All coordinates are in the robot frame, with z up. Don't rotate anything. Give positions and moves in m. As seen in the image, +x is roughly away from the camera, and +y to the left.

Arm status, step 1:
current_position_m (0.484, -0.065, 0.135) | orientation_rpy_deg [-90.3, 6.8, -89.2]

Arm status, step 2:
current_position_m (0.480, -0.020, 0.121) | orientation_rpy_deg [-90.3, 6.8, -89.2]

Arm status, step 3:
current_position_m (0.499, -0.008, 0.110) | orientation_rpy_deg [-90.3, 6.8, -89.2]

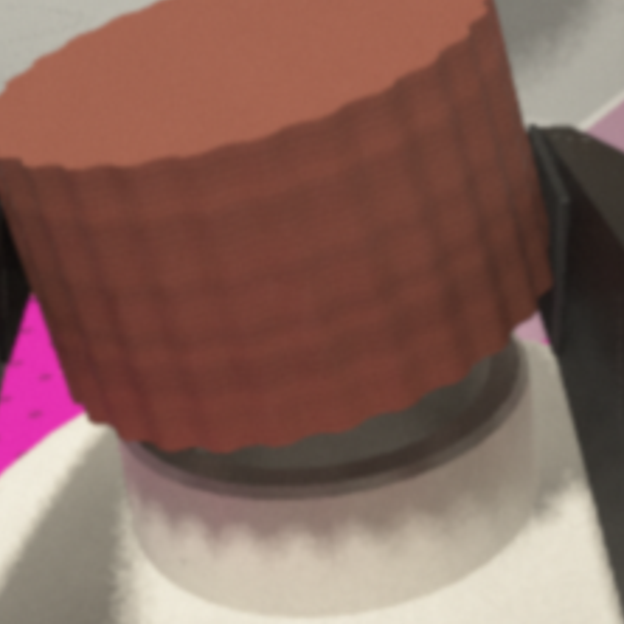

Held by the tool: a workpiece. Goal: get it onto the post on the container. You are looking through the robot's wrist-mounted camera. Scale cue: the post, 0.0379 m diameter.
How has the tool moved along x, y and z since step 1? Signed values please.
(0.015, 0.057, -0.025)
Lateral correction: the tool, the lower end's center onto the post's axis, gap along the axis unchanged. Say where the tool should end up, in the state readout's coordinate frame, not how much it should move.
(0.504, -0.008, 0.110)
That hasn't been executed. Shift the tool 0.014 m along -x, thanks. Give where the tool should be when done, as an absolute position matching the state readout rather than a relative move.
(0.485, -0.008, 0.110)
